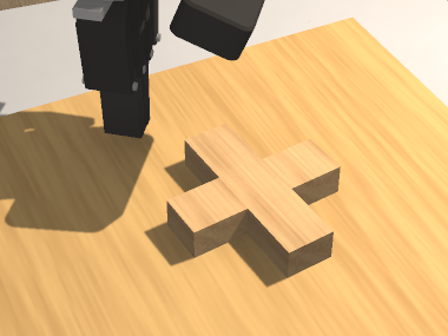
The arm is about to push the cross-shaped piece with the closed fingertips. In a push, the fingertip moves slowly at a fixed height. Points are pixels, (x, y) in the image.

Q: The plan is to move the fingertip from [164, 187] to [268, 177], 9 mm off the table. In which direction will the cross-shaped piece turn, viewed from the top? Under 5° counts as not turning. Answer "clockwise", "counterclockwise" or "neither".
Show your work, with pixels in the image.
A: In the image, it goes mostly right.
The center of mass is at [254, 195].
The push's line passes above the center of mass.
Pushing right, above the center of mass, turns it clockwise.
Answer: clockwise
